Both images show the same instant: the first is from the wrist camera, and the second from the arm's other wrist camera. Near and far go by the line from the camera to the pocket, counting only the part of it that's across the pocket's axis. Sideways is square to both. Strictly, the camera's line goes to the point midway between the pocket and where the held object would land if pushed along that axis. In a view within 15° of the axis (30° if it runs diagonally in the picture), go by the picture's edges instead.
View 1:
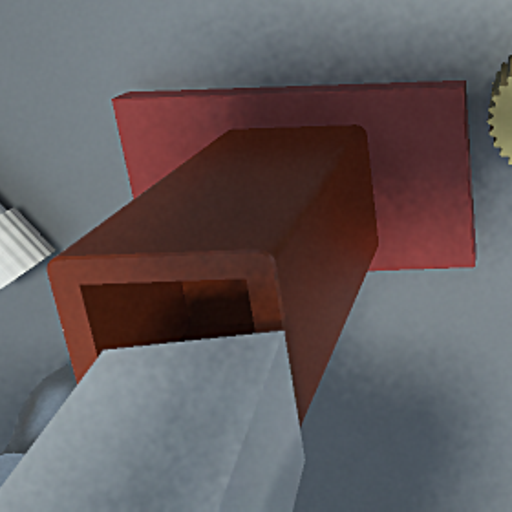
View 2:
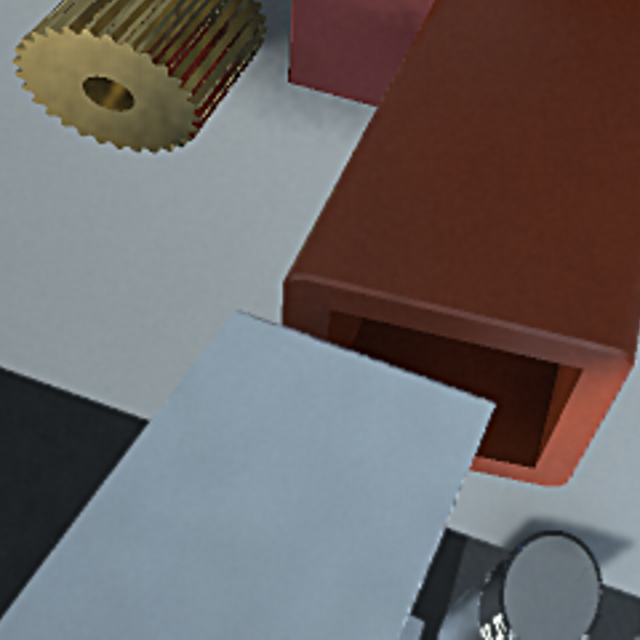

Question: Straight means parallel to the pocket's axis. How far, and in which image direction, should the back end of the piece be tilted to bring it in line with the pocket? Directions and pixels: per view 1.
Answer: 7° to the left
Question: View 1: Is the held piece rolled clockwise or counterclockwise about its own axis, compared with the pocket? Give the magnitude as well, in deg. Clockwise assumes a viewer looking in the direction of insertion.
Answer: Clockwise, 1 deg
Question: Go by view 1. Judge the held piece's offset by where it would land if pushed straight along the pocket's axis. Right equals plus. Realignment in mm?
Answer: -8.7 mm
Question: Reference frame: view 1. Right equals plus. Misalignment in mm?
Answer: 8.7 mm
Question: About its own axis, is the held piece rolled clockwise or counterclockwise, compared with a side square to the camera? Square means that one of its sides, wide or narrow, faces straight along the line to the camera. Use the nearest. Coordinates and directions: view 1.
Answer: Counterclockwise
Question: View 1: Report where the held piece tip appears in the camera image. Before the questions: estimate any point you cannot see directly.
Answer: x=210, y=405
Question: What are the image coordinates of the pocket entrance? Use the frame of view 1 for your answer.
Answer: x=177, y=352
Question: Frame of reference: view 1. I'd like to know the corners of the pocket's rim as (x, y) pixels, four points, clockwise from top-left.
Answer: x=79, y=284, x=246, y=278, x=269, y=415, x=113, y=421
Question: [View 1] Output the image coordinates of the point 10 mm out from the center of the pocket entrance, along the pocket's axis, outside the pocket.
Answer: x=138, y=402
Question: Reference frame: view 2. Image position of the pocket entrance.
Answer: x=443, y=397
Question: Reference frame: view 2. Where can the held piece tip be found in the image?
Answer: x=354, y=417
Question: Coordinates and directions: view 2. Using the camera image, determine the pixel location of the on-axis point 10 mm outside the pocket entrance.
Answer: x=409, y=497
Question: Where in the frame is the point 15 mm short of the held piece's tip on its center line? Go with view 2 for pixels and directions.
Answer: x=259, y=588
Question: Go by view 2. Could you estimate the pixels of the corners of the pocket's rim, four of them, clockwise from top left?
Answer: x=330, y=309, x=584, y=369, x=534, y=468, x=317, y=422
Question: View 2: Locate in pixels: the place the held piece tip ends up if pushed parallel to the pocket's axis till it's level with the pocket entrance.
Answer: x=378, y=360
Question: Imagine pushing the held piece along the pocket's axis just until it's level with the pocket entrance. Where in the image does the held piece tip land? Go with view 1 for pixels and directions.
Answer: x=229, y=376
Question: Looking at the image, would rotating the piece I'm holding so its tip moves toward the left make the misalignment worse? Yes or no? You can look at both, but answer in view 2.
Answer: No
